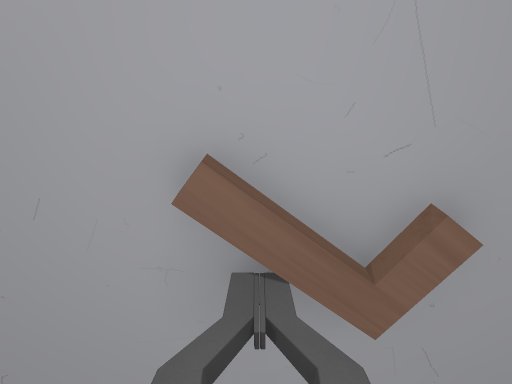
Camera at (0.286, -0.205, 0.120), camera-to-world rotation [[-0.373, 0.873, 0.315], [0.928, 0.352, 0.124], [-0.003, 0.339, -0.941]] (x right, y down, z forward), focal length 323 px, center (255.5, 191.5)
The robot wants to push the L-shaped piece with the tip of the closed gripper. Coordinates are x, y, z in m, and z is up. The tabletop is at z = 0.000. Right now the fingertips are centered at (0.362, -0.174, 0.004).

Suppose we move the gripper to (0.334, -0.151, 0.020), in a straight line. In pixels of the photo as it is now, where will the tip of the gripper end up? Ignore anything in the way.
(346, 266)

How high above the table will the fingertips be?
0.020 m

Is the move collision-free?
No

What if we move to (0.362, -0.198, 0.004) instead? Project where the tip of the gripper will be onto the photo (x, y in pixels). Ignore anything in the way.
(204, 263)
